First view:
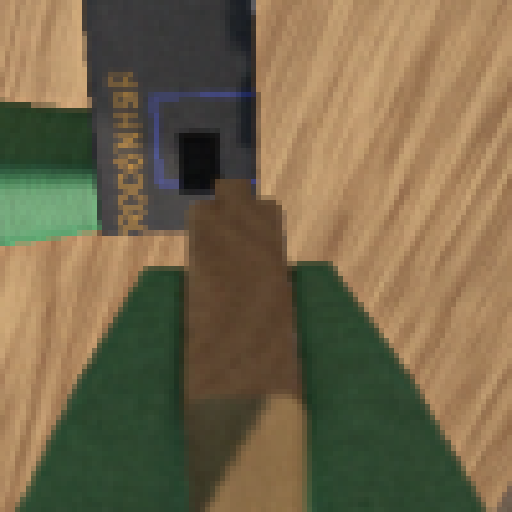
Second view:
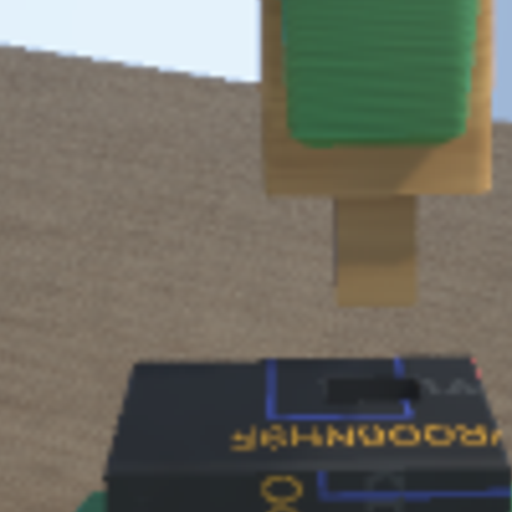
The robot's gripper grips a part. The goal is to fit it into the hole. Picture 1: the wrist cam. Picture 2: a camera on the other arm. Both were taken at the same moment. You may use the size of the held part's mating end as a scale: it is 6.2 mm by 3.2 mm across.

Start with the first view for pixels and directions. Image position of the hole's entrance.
(199, 163)
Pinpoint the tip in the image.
(234, 206)
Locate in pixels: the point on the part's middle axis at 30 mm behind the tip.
(246, 489)
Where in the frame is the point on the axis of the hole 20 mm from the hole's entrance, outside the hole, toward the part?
(200, 314)
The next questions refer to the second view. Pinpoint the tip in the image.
(375, 298)
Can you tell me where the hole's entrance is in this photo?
(371, 388)
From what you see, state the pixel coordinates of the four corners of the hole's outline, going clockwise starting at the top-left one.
(323, 377), (415, 375), (421, 401), (325, 403)
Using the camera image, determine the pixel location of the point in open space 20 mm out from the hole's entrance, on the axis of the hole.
(369, 132)
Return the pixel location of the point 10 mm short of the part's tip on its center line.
(374, 173)
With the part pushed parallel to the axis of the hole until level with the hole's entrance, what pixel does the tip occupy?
(375, 369)
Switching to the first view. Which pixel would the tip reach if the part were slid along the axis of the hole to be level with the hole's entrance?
(232, 167)
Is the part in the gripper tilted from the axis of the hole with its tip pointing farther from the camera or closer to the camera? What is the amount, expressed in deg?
0°
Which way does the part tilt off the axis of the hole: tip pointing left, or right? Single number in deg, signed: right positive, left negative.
0
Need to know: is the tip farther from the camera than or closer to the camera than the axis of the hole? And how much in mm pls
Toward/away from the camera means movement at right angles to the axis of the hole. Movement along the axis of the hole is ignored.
farther, 0.5 mm
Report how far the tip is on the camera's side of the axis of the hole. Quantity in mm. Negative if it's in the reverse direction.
-0.5
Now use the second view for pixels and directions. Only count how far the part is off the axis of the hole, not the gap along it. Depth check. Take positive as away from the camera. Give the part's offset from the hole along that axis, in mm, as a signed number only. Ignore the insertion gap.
+3.2
